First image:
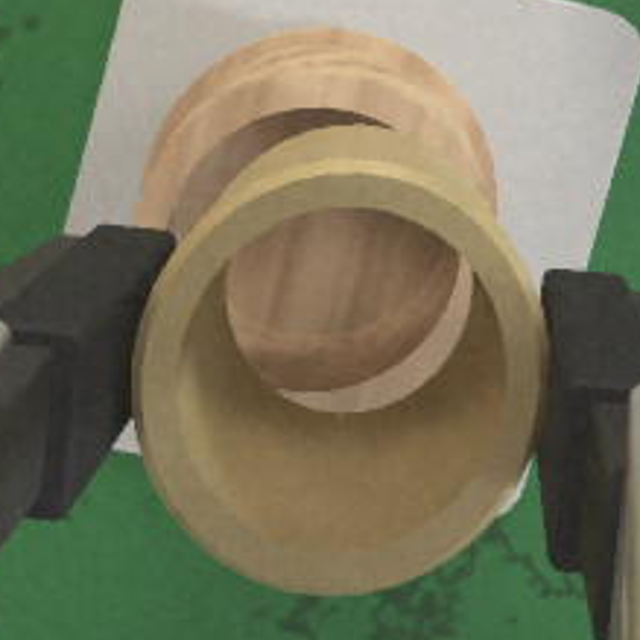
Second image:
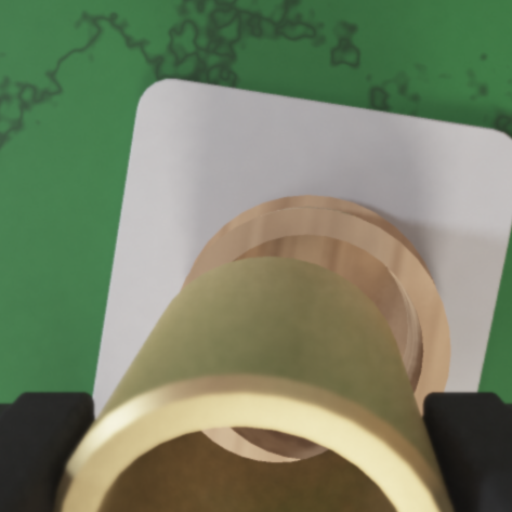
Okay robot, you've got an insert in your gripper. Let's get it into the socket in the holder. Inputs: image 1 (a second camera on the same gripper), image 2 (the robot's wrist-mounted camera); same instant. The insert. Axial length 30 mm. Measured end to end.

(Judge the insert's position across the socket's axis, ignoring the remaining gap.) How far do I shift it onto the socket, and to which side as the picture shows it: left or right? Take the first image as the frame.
4.4 mm to the left
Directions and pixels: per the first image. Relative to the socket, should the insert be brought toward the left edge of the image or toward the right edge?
It should be brought toward the left edge.
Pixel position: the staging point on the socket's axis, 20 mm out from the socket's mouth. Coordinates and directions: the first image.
(303, 335)
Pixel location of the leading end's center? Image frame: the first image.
(350, 284)
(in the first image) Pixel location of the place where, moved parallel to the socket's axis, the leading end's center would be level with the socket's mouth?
(352, 244)
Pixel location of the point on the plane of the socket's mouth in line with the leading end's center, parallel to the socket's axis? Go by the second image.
(277, 354)
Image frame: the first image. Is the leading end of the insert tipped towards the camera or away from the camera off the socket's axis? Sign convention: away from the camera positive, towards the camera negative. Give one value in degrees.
+11.7
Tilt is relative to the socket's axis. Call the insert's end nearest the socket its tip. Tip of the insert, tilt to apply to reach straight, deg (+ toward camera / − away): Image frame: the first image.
11.7°
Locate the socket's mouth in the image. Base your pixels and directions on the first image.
(314, 251)
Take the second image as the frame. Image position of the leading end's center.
(272, 377)
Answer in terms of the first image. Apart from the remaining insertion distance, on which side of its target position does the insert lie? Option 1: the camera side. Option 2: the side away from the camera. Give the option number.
1
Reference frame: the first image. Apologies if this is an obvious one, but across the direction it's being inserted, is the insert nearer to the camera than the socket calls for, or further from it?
nearer
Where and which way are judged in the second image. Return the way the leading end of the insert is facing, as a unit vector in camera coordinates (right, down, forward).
[0.09, -0.26, 0.96]
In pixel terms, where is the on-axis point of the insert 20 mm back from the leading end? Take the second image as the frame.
(259, 481)
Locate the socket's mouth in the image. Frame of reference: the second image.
(306, 348)
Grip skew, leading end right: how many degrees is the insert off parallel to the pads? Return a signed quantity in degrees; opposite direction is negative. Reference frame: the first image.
-5.0
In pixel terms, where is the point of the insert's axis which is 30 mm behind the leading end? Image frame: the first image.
(344, 375)
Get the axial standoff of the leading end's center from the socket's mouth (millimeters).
10.5 mm
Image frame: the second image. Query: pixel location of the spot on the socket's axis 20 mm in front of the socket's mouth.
(303, 395)
